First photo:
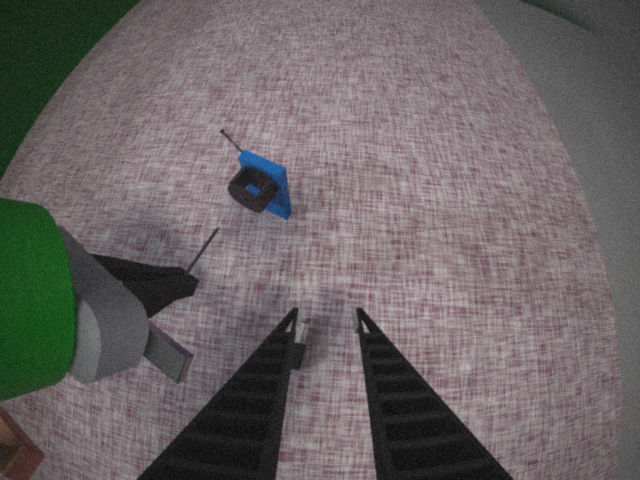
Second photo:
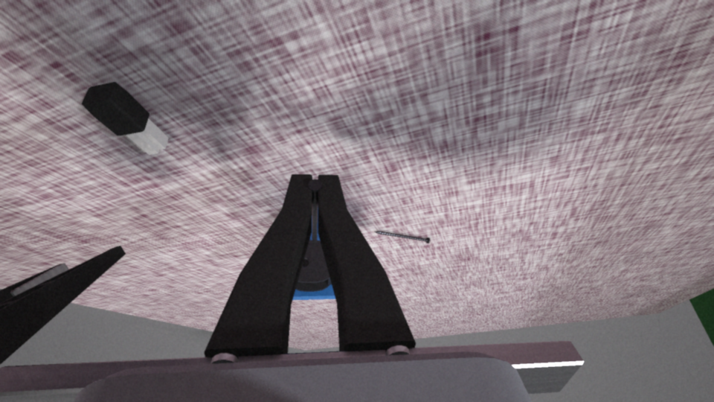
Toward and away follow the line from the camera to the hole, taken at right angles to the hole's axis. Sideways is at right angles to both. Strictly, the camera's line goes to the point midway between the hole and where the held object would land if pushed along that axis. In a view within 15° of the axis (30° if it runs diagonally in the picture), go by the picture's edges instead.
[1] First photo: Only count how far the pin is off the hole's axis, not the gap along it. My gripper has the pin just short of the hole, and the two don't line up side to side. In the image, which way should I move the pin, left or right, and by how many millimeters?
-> Right, 4.9 mm

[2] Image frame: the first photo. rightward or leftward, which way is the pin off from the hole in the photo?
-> leftward

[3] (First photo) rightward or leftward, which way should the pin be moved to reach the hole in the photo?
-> rightward
